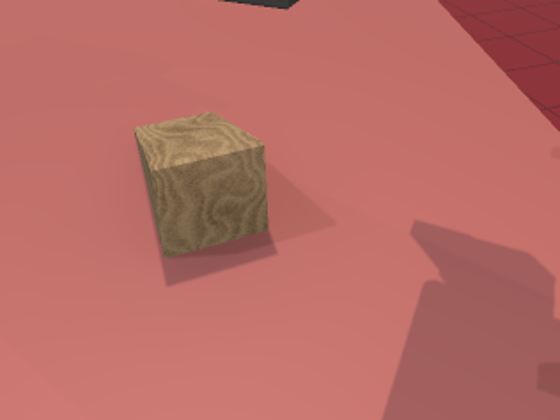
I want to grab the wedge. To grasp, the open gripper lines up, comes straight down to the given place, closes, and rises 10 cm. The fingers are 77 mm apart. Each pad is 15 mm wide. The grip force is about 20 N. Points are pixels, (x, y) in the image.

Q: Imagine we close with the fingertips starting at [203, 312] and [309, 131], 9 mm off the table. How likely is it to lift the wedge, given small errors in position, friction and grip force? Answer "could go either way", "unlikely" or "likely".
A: unlikely
